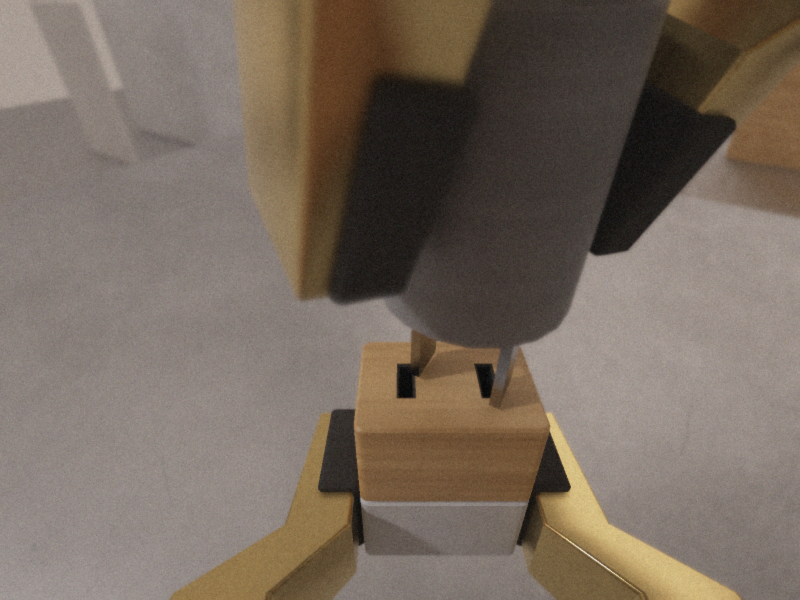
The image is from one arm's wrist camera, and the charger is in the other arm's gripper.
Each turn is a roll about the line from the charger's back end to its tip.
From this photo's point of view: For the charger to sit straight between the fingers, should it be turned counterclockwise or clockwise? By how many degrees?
32° clockwise
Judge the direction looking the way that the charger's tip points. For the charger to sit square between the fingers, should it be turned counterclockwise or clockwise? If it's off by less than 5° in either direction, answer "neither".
clockwise
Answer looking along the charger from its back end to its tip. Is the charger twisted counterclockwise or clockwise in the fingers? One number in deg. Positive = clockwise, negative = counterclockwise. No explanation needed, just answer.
-32
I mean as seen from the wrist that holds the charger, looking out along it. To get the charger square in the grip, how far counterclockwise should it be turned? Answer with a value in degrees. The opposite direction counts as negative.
-32
